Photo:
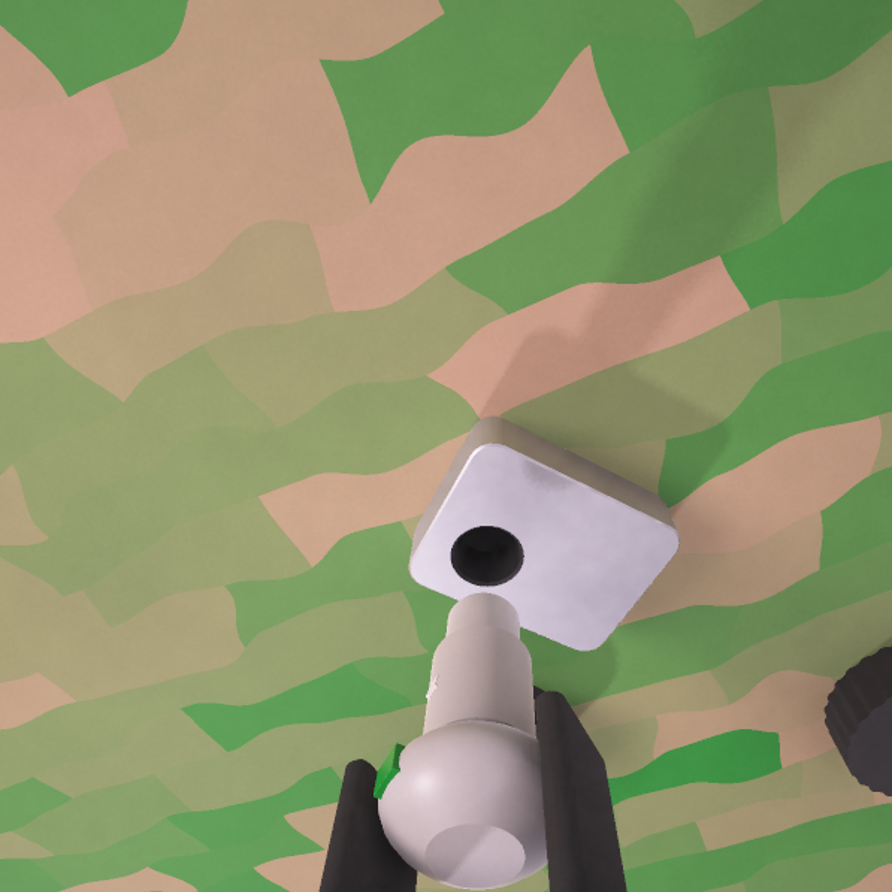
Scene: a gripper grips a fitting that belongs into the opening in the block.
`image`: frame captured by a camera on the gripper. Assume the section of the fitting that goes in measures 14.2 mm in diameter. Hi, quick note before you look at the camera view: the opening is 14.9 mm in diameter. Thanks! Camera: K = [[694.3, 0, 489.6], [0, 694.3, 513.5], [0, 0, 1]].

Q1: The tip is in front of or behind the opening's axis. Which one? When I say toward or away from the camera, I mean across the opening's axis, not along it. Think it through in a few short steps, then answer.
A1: Tip at [483, 620], opening at [487, 557]
Gap along the axis ≈ 19.1 mm
Pushed straight in, it lands at [484, 565]
Its miss has a component of 8.2 px away from the viewer
Scale that way ≈ 3.73 px/mm
Offset = 8.2 / 3.73 = 2.2 mm
Final answer: Behind
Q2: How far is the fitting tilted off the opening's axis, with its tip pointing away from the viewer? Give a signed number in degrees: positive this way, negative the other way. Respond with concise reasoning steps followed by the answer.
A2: If it were straight, the fitting would be seen about 40° from end-on
It's seen about 37° from end-on
Its back end leans 40 - 37 = 3° toward the viewer, so its tip points away from the viewer
Final answer: +3
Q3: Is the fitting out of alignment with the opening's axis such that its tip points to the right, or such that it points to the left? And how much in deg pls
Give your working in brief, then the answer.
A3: Tip at [483, 620]
50 mm back along its center line: [475, 846]
If it were straight, that would be at [480, 857]
The difference has a component of 5.3 px to the left
At about 7.38 px/mm, that's 5.3 / 7.38 = 0.7 mm
Its back end leans asin(0.7 / 50) = 1° that way, so its tip points to the right
Final answer: Right, 1°
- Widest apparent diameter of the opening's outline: 67 px
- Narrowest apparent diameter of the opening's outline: 55 px
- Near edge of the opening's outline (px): [487, 528]
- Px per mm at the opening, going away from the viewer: 3.8
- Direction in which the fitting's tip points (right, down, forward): [0.01, -0.47, 0.88]
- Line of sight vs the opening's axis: 34°
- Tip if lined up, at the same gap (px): [486, 612]
